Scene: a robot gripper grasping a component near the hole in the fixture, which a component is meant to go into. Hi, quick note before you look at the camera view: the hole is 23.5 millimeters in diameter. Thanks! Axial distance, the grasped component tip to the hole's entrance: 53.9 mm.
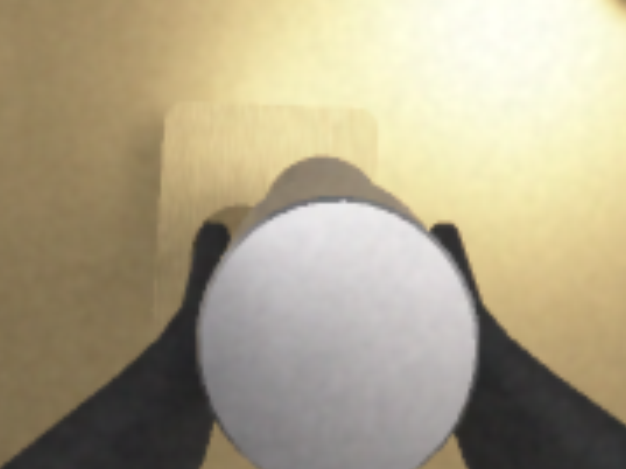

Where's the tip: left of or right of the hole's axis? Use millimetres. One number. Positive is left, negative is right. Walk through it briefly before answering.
Tip at (322, 218), hole at (240, 256)
Gap along the axis ≈ 53.9 mm
Pushed straight in, it lands at (313, 189)
Its miss has a component of 73.1 px right
Scale that way ≈ 4.19 px/mm
Offset = 73.1 / 4.19 = 17.4 mm
So: -17.4
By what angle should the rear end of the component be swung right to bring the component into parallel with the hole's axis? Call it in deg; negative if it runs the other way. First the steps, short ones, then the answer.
Tip at (322, 218)
50 mm back along its center line: (329, 275)
If it were straight, that would be at (338, 269)
The difference has a component of 8.9 px left
At about 8.21 px/mm, that's 8.9 / 8.21 = 1.1 mm
Its rear end leans asin(1.1 / 50) = 1° that way, so its tip points right
So: 1
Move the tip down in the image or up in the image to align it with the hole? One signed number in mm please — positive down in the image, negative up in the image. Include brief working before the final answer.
Tip at (322, 218), hole at (240, 256)
Gap along the axis ≈ 53.9 mm
Pushed straight in, it lands at (313, 189)
Its miss has a component of 66.1 px up in the image
Scale that way ≈ 4.34 px/mm
Offset = 66.1 / 4.34 = 15.2 mm
So: 15.2
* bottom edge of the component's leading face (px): (322, 281)
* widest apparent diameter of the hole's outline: 103 px
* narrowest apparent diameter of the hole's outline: 98 px
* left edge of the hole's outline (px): (190, 256)
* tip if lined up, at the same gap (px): (223, 308)
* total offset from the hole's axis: 23.1 mm
